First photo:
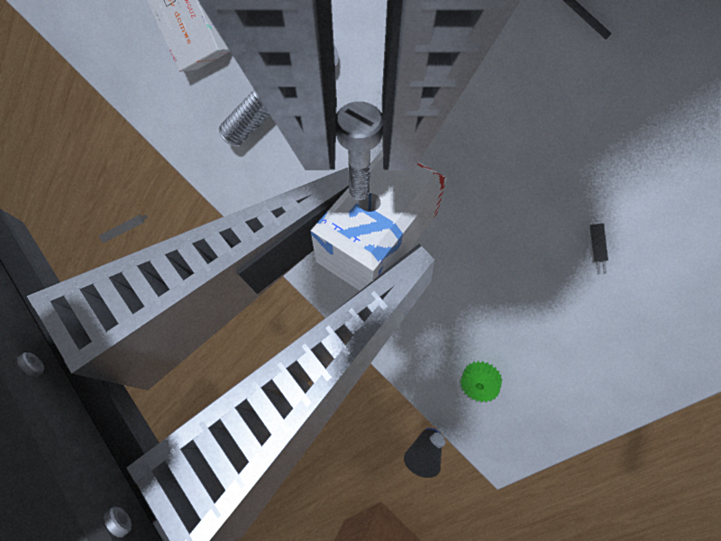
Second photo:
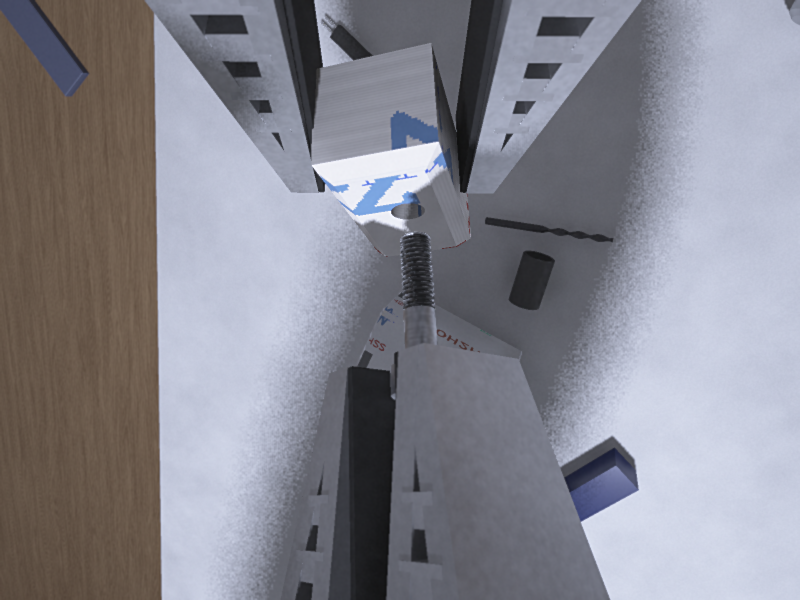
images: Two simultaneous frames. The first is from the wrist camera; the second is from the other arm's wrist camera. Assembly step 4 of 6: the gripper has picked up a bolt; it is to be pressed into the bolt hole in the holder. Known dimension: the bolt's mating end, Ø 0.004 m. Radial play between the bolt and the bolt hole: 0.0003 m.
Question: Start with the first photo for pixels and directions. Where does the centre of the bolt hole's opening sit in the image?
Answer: (369, 202)

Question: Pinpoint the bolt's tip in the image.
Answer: (359, 191)

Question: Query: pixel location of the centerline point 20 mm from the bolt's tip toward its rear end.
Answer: (359, 118)

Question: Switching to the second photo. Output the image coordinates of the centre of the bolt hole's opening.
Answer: (407, 211)

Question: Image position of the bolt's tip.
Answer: (415, 237)

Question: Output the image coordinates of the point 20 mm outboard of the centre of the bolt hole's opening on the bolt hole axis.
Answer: (415, 358)

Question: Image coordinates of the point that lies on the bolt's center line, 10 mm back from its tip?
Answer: (419, 313)

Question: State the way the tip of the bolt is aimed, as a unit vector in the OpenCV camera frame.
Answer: [-0.04, -0.95, 0.31]

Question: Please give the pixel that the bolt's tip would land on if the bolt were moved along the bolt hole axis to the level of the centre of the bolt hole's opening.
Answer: (413, 203)

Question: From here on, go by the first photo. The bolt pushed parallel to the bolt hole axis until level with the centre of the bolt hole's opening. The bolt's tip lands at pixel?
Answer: (359, 205)

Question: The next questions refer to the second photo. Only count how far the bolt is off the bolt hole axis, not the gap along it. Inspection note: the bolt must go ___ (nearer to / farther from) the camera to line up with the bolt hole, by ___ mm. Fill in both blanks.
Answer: Farther from, 2 mm

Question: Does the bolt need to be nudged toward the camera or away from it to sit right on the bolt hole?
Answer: Away from it

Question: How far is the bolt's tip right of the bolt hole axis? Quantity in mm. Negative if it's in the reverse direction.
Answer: 1
